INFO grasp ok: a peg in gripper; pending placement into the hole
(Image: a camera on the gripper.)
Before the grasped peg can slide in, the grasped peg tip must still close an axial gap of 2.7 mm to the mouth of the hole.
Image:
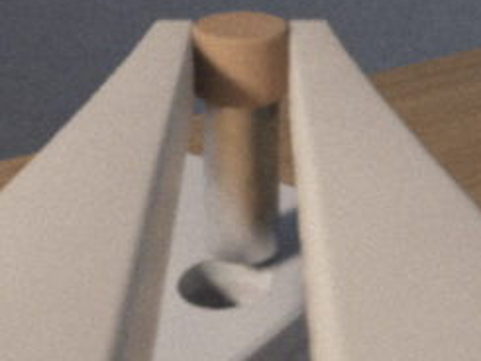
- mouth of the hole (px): (223, 281)
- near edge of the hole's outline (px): (225, 309)
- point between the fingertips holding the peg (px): (241, 57)
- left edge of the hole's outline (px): (176, 286)
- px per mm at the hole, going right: 6.1
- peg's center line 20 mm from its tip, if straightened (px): (233, 132)
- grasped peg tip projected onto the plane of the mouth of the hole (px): (242, 258)
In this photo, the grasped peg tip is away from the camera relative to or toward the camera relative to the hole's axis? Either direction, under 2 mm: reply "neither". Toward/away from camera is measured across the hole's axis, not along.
away
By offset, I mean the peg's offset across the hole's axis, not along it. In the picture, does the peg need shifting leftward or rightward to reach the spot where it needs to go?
It needs shifting leftward.
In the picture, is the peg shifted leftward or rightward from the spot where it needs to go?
It's shifted rightward.
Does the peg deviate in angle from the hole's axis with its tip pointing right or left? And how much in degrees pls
4° left
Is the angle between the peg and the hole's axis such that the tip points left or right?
left
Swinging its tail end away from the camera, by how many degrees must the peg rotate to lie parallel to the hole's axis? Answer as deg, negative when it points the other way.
1
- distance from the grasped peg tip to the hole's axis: 7.5 mm
